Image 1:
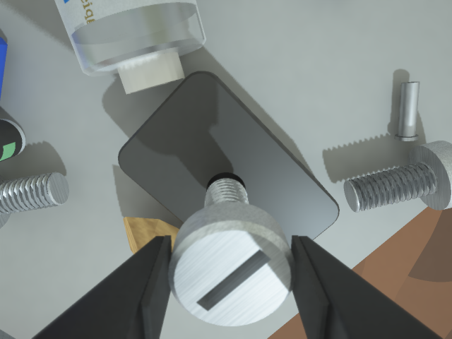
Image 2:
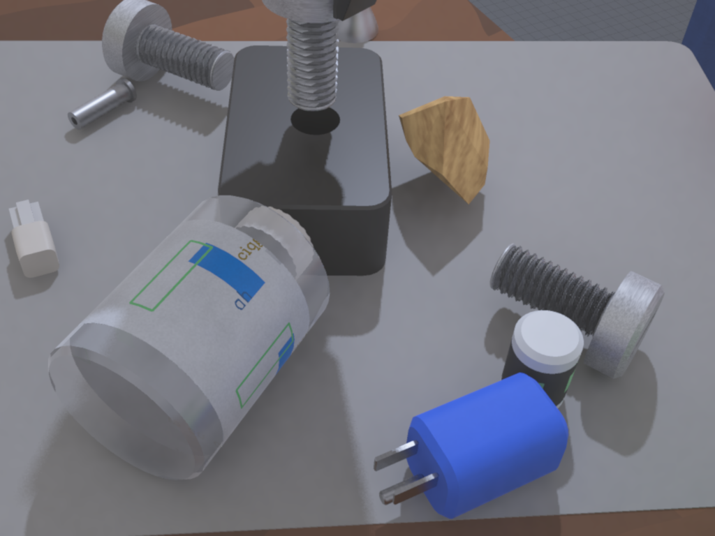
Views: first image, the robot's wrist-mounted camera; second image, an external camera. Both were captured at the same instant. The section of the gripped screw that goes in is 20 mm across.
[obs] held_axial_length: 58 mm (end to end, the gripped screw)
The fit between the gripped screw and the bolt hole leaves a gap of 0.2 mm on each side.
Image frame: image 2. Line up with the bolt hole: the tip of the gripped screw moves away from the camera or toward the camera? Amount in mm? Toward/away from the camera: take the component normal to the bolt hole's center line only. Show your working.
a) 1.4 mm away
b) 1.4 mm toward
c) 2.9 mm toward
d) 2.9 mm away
Image 2: tip at (312, 98), bolt hole at (315, 119)
Image 1: tip at (226, 196), bolt hole at (226, 191)
Let g be the gap along the axis, d the offset away from image 2's camera, and s the offset to the right in image 2
s ≈ -1.4 mm
In image 2 it looks 8.4 mm out along the axis: 0.79 g + 0.61 d = 8.4
In image 1 it looks 0.0 mm across the axis (right is positive): 0.7 d - 0.72 s = 0.0
Solving: g = 11.7 mm, d = -1.4 mm
Answer: a
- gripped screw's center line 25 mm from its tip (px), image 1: (228, 223)
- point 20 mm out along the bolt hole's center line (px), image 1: (226, 208)
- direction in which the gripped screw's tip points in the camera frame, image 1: [-0.02, -0.33, 0.94]
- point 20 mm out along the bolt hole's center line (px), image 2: (315, 78)
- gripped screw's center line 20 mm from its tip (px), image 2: (312, 54)
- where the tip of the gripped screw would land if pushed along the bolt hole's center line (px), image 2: (312, 121)
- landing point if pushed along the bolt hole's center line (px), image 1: (225, 187)

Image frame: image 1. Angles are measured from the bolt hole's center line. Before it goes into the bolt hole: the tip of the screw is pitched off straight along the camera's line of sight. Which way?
Toward the lens

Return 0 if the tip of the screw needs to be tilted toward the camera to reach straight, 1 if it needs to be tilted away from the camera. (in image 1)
1
